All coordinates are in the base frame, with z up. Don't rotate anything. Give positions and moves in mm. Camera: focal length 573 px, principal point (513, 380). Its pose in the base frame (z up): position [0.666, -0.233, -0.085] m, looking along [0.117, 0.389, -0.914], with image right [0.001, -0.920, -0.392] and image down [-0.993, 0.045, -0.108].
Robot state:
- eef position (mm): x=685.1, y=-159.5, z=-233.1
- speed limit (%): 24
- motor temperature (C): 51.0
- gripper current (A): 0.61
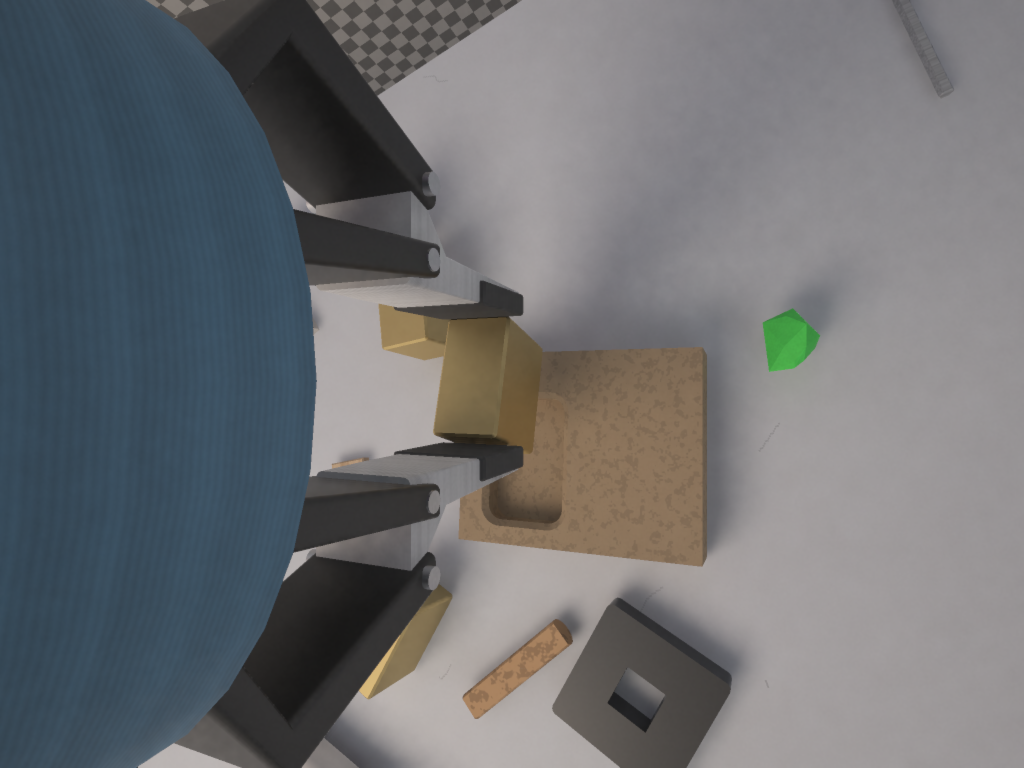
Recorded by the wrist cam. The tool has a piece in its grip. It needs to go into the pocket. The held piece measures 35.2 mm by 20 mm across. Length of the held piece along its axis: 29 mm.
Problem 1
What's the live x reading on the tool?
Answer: 685.1
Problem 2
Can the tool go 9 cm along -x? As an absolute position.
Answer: x=595.1, y=-159.5, z=-233.1
